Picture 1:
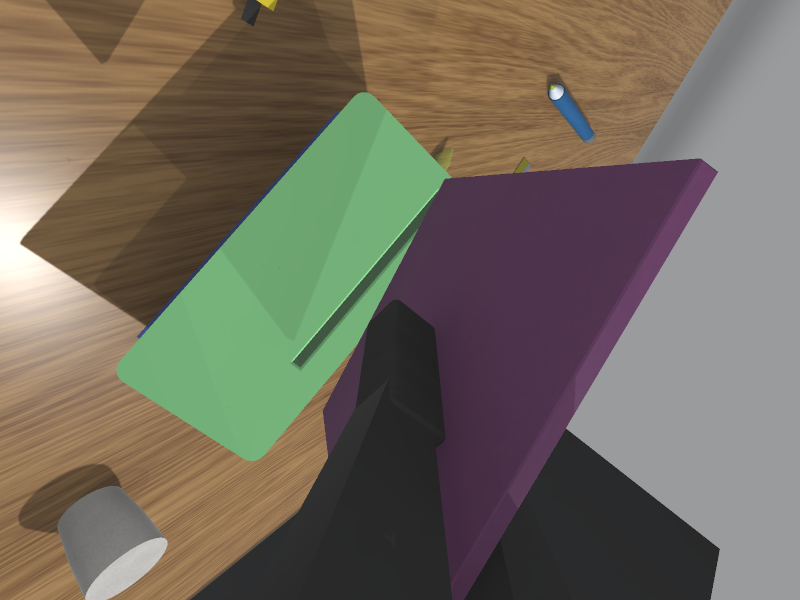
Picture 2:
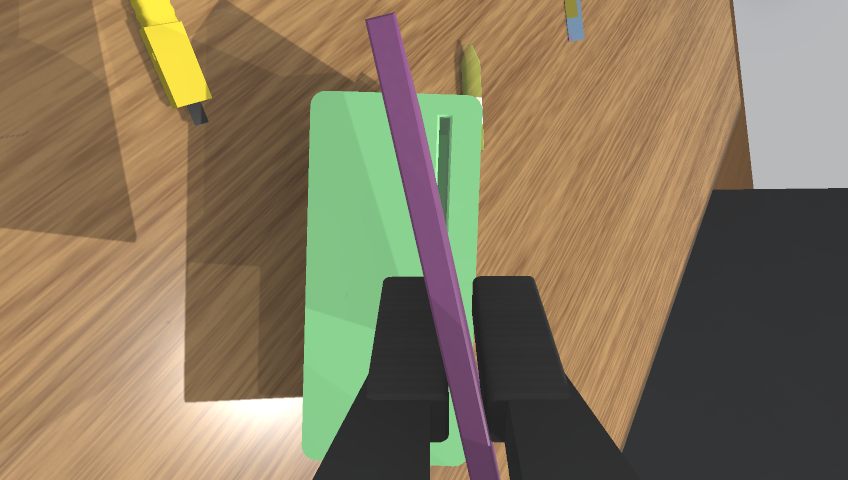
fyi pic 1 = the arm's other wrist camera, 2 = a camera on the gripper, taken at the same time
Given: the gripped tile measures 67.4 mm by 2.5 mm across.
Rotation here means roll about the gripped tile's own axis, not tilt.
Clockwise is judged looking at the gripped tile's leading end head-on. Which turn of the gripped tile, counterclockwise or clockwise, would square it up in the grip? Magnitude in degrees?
12° counterclockwise

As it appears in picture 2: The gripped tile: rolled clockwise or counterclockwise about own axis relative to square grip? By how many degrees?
12° counterclockwise

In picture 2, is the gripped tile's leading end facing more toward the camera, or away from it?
Away

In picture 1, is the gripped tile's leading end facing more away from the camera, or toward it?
Away
